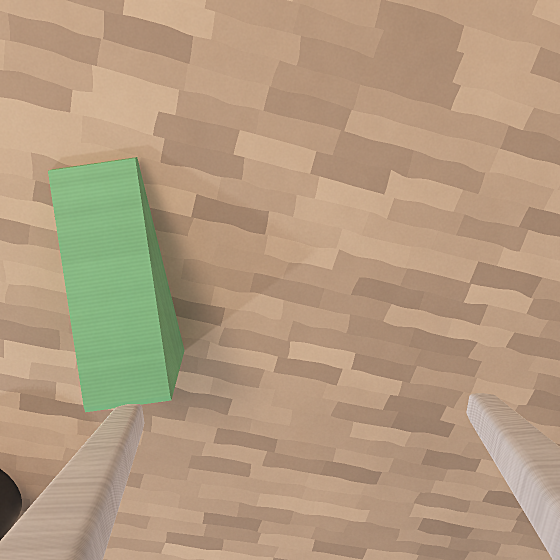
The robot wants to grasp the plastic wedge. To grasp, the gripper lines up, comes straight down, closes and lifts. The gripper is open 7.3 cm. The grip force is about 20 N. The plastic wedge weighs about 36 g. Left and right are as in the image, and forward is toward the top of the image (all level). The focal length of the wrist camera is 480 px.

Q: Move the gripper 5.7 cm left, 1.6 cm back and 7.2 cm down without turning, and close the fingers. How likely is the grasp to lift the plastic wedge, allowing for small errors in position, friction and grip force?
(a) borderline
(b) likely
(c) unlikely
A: b
